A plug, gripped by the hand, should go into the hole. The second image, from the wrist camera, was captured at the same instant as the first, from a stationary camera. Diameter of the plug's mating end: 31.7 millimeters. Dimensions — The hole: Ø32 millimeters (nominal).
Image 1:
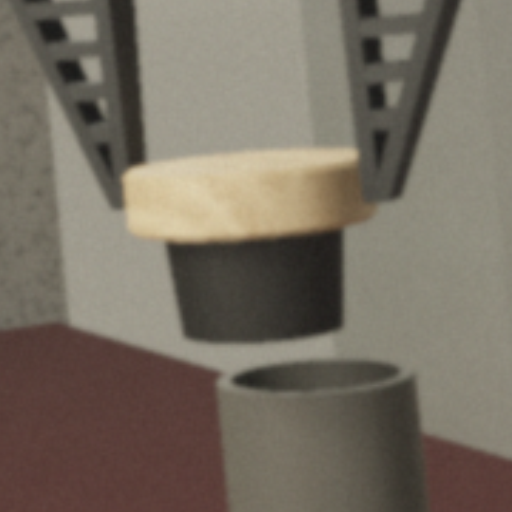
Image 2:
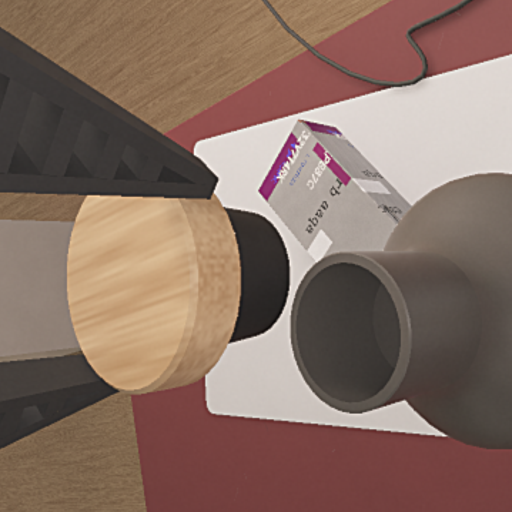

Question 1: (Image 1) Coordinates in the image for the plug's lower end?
x=262, y=329
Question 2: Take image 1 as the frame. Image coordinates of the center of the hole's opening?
x=315, y=375
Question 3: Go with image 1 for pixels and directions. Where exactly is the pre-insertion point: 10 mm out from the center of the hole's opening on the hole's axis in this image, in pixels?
x=309, y=322
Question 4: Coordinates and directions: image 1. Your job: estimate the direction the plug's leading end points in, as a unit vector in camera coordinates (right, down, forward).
[0.09, 1.00, -0.03]
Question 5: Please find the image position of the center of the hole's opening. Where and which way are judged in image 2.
x=345, y=332
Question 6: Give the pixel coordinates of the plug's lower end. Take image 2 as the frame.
x=246, y=274
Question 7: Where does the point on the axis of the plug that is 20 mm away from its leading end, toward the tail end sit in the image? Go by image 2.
x=169, y=277
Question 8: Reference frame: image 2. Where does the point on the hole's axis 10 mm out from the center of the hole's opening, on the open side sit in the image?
x=314, y=337
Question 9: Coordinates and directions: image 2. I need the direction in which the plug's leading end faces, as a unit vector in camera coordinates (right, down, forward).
[0.58, 0.00, 0.82]
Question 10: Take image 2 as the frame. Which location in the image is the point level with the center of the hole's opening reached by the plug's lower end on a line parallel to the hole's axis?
x=287, y=272
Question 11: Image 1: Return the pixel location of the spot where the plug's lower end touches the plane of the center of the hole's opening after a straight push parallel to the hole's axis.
x=269, y=400
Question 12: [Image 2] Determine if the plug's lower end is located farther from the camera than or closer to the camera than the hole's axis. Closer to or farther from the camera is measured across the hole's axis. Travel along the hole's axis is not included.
farther
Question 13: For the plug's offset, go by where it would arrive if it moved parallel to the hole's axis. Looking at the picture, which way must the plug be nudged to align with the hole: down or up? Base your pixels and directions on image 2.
Down
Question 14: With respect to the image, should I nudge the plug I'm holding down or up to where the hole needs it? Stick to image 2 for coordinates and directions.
down
